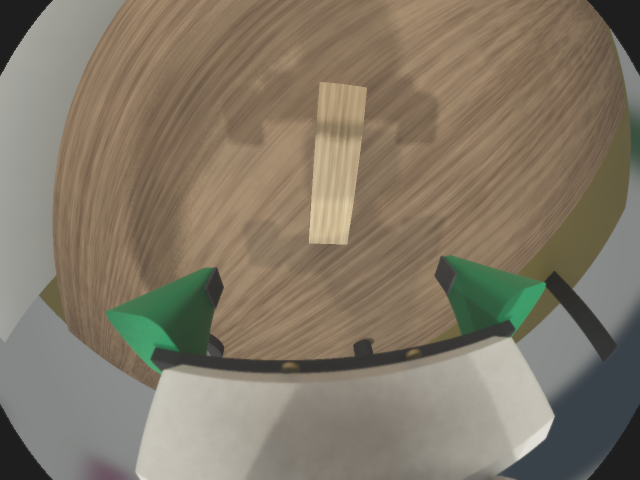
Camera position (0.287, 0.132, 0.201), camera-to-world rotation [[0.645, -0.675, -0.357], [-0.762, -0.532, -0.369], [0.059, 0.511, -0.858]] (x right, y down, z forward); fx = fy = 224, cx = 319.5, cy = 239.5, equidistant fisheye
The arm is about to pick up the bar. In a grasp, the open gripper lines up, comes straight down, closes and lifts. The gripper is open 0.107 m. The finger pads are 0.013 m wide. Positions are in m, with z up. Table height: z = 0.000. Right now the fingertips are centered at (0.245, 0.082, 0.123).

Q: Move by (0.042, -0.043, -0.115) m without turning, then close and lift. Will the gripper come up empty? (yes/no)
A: yes
